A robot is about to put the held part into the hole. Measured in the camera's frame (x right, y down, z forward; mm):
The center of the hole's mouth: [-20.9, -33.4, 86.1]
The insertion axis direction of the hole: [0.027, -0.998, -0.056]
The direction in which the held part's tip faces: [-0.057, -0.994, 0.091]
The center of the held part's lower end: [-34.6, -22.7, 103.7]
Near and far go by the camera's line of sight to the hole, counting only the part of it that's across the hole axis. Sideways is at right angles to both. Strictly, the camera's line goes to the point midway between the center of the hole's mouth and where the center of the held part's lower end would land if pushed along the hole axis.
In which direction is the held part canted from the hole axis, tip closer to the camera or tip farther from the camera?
Farther
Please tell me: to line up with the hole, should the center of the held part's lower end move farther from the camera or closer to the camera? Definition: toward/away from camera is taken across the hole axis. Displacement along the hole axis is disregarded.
Closer
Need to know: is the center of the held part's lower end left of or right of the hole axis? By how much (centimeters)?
Left, 0.81 cm
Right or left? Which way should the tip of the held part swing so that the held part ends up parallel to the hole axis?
Right
